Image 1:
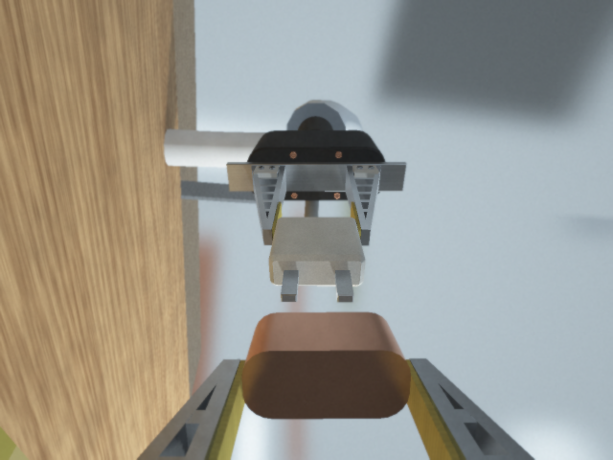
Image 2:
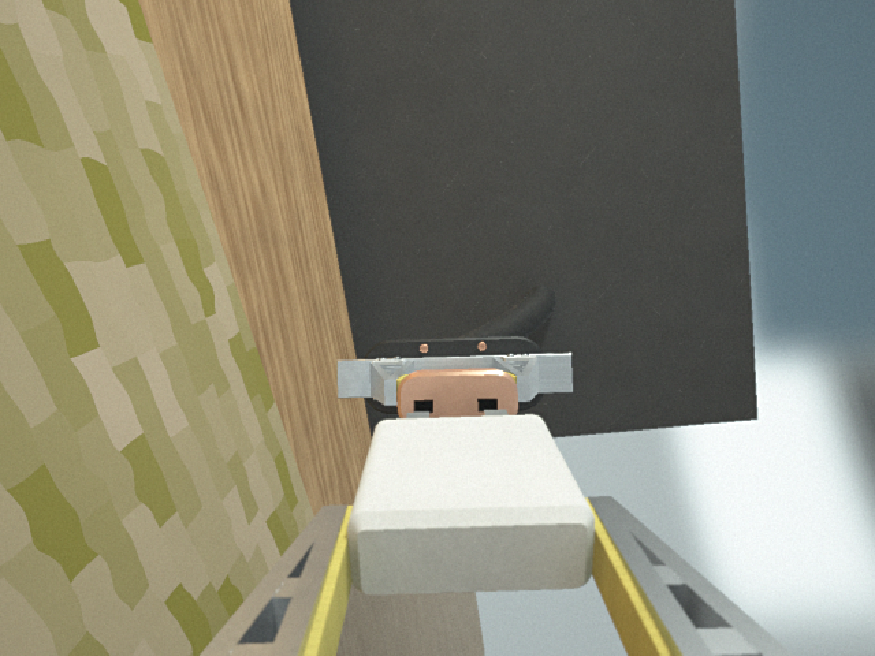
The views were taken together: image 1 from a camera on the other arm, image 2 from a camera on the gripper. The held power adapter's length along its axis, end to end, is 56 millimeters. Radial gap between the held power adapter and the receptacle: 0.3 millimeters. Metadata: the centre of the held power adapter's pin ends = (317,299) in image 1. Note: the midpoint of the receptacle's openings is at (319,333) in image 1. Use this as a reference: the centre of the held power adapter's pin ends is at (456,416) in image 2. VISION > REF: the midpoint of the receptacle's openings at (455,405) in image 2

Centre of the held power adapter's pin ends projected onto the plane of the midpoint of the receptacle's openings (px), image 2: (455,405)
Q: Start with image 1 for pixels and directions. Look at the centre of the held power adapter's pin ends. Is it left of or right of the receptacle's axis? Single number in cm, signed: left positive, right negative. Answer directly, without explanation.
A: 0.00
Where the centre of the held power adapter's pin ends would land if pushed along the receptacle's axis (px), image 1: (319,333)
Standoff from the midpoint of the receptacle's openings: 2.50 cm
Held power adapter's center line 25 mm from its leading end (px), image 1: (316,262)
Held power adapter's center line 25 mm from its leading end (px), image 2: (461,461)
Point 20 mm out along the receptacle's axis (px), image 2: (456,414)
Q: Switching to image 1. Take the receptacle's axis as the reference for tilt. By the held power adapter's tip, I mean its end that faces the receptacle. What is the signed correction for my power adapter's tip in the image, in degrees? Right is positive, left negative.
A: 2°
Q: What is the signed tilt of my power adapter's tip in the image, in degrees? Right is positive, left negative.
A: -2°
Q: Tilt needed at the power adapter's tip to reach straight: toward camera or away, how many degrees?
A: Toward, 16°
